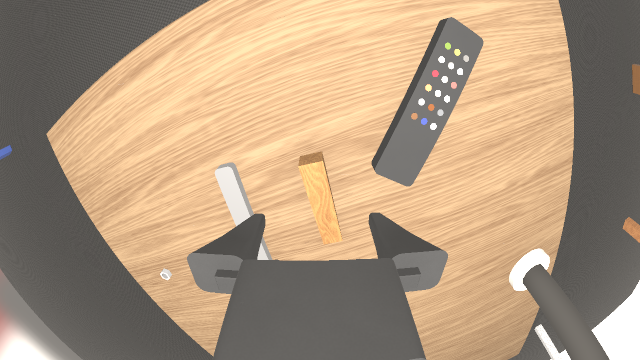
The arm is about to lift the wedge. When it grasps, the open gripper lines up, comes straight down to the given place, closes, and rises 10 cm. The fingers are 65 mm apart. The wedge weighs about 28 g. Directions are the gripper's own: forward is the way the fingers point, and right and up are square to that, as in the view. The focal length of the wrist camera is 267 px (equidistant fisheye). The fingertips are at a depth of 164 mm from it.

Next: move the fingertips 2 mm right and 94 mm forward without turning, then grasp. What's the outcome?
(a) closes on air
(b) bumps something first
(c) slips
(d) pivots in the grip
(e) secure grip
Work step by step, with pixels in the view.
Open fingertips: (284, 165) and (353, 164)
Their height above the table: 35 mm
Way in: clear.
Between the pads: nothing. They close 5 mm short of it.
Answer: a

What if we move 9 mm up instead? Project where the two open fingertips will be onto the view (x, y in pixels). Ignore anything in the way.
(263, 207) and (370, 206)

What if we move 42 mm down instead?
(271, 268) and (362, 267)

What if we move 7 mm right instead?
(276, 219) and (380, 217)

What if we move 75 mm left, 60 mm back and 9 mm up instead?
(112, 260) and (221, 275)

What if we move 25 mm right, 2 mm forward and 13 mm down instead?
(305, 234) and (402, 232)

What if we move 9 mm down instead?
(266, 231) and (367, 230)

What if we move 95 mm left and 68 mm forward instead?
(180, 176) and (245, 176)

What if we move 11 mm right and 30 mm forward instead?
(287, 196) and (376, 195)
